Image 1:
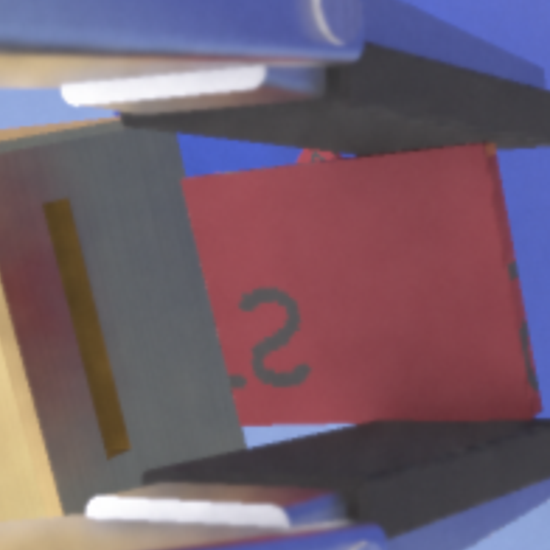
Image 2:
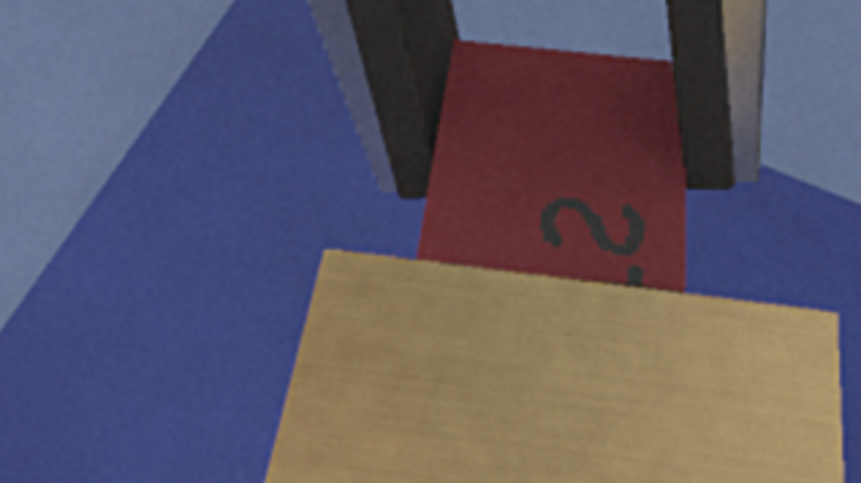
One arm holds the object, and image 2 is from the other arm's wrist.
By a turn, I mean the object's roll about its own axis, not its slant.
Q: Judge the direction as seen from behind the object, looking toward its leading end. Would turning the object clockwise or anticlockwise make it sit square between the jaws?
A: Clockwise
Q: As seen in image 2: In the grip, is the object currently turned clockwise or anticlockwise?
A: Clockwise
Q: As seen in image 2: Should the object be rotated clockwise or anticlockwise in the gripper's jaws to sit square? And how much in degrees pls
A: Anticlockwise, 13 degrees
